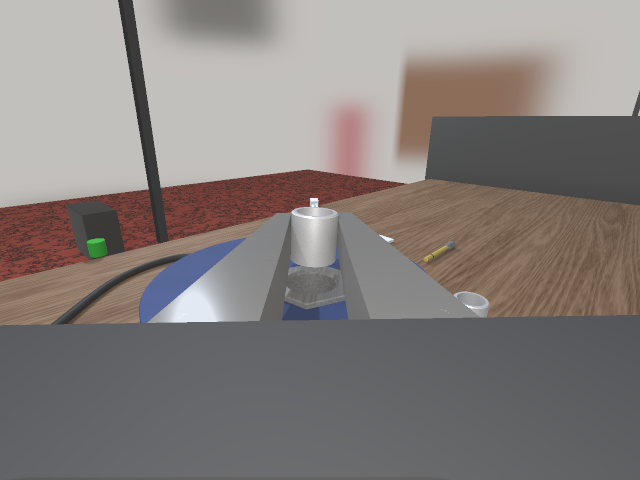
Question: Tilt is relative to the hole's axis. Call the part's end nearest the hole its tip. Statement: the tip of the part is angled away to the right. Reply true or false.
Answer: false

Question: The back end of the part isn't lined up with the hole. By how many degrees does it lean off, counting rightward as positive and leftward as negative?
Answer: +2°

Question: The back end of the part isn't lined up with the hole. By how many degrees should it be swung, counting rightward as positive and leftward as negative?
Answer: -2°

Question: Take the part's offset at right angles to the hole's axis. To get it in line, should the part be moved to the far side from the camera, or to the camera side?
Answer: To the camera side, 8.1 mm.
